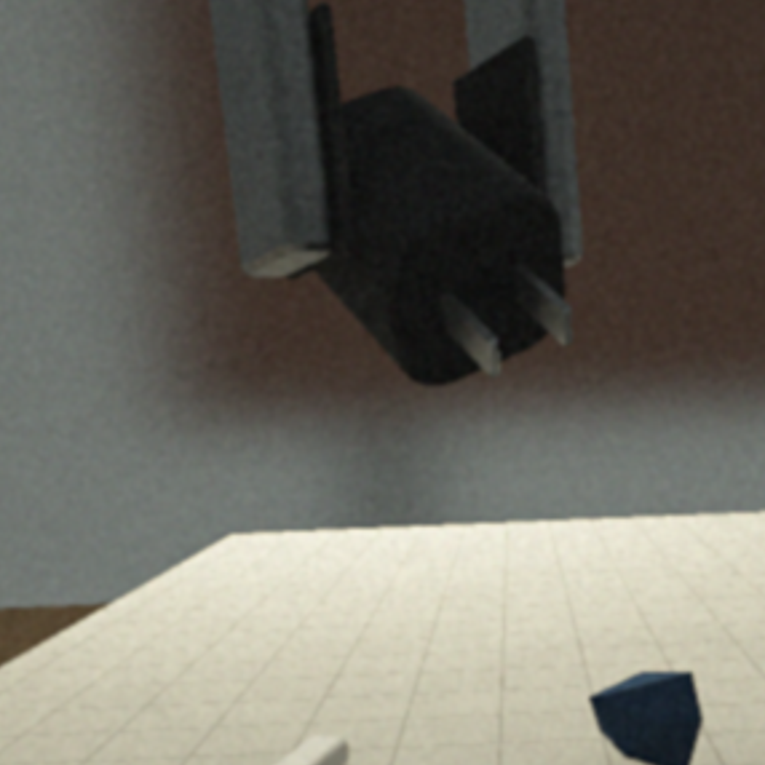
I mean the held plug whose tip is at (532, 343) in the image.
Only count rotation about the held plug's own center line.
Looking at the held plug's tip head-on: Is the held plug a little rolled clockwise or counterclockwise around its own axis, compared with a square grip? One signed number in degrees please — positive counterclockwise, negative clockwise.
+23
